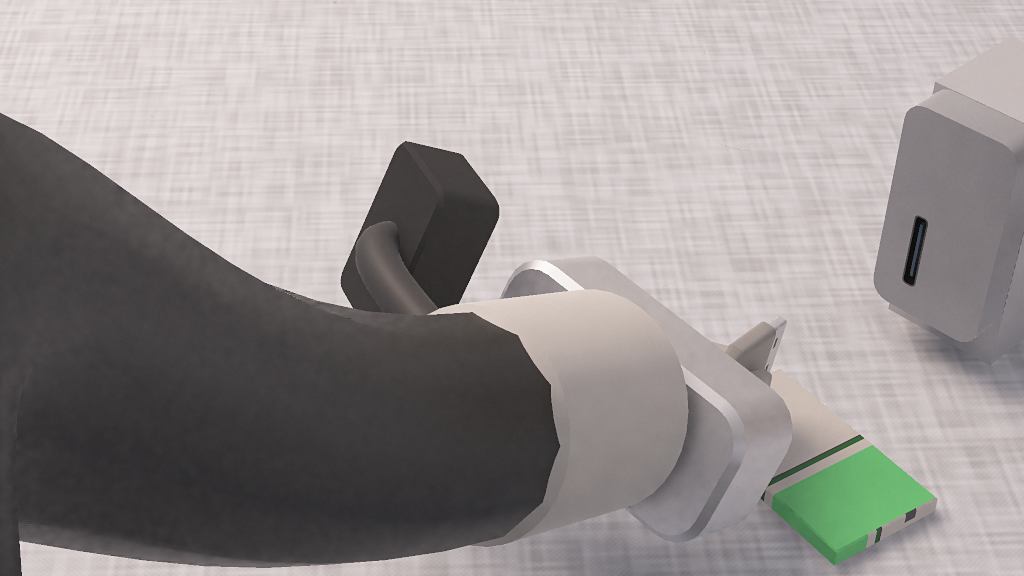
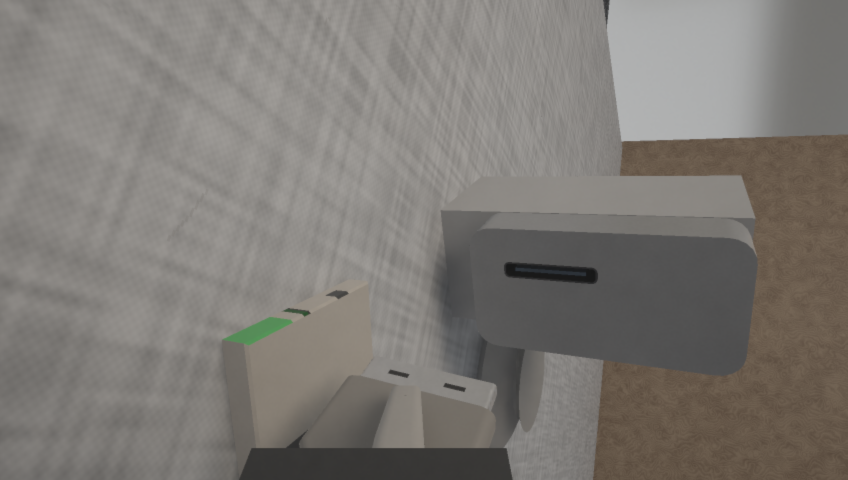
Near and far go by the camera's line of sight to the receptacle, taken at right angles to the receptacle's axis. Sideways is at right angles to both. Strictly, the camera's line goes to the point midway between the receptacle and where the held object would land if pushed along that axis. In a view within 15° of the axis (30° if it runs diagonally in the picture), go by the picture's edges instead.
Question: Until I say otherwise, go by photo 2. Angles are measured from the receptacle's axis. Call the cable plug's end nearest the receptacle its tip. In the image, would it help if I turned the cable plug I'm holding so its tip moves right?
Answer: Yes

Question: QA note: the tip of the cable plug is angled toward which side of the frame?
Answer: Left

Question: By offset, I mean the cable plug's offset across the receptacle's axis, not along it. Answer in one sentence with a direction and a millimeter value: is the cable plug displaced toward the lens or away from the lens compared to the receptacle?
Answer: It is displaced 1.2 mm toward the lens.

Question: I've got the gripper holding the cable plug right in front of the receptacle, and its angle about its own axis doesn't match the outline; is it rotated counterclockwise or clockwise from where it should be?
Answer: It's rotated 7° clockwise from where it should be.

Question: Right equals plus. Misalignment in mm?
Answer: -12.4 mm

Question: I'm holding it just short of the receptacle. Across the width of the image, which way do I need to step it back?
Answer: To the right.

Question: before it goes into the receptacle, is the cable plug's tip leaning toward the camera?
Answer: yes

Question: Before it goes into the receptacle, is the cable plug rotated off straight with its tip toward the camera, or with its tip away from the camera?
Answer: It's rotated with its tip toward the camera.
